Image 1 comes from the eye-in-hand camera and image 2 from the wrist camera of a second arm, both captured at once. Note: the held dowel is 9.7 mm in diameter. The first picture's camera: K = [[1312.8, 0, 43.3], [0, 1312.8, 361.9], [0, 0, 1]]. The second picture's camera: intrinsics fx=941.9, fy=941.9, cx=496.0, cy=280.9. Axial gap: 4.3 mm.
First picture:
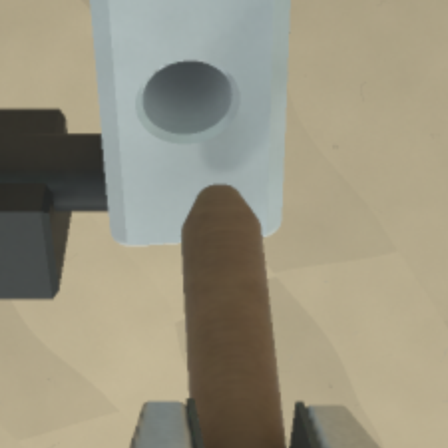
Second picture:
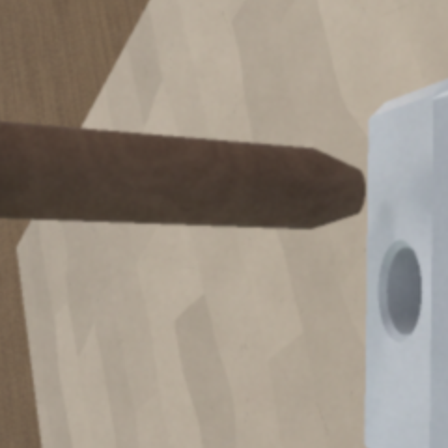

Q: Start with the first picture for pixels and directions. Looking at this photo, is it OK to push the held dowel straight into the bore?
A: Not yet. Move the held dowel 2.5 mm to the left and 12.1 mm nearer to the camera. Then slide it straight in.
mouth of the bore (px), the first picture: (187, 102)
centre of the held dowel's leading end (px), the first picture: (218, 201)
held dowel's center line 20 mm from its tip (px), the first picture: (228, 317)
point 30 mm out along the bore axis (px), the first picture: (204, 278)
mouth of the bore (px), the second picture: (399, 291)
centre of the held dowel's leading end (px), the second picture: (356, 191)
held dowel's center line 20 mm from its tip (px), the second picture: (187, 181)
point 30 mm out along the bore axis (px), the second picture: (136, 289)
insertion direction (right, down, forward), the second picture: [0.85, 0.01, 0.52]
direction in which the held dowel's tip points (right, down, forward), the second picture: [0.84, 0.01, 0.53]
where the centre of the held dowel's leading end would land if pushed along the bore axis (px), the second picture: (388, 193)
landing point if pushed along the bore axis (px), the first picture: (215, 178)
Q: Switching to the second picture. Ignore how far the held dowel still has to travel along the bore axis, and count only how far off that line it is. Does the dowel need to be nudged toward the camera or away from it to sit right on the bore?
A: Toward it
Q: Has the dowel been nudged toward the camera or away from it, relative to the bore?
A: Away from it
